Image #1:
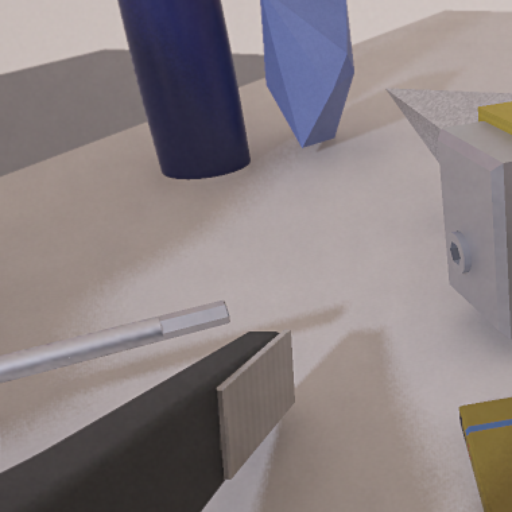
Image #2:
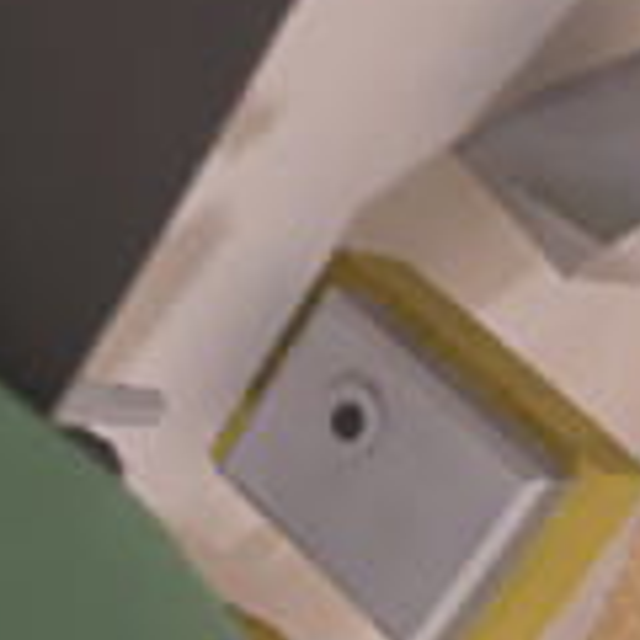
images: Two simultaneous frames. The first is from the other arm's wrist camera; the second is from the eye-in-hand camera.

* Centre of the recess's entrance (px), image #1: (455, 253)
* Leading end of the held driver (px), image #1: (227, 311)
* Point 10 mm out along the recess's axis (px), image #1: (404, 266)
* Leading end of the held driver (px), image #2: (150, 407)
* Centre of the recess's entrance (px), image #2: (347, 421)
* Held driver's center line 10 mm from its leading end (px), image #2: (88, 402)
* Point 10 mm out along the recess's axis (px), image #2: (305, 419)
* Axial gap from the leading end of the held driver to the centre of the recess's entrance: 40.7 mm
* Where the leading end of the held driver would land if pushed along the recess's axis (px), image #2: (347, 418)
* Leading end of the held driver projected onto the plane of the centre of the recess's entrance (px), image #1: (454, 253)

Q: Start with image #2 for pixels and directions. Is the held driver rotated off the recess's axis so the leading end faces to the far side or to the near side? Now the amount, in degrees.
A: 0°

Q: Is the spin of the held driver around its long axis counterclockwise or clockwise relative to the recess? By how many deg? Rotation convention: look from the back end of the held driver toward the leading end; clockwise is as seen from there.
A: Can't tell exactly from this view: probably between 14° clockwise and 19° counterclockwise. I'd look again from closer, or from another side.
